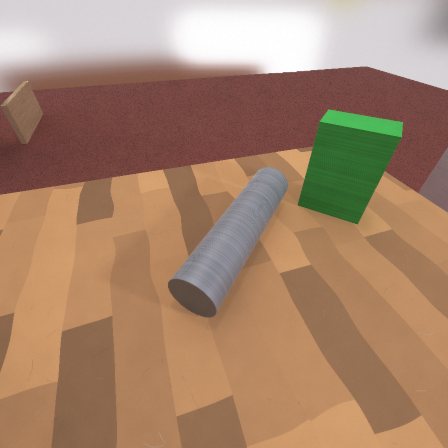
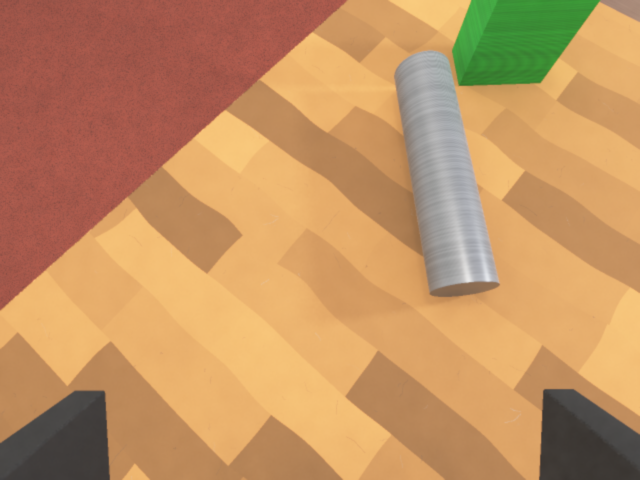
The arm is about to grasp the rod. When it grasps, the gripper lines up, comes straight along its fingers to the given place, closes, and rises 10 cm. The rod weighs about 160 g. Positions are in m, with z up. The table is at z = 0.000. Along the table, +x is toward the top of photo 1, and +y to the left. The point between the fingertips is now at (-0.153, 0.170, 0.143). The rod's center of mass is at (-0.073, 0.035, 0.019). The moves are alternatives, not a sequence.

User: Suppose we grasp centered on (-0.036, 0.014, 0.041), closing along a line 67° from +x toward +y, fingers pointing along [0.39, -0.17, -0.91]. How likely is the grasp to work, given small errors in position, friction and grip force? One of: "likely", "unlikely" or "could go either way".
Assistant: unlikely

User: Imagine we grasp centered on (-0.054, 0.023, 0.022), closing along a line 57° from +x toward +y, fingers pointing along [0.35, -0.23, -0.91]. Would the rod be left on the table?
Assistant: No.

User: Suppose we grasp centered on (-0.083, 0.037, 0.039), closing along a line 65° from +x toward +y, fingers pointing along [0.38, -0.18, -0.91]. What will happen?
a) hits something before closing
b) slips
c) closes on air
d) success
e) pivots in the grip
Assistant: b
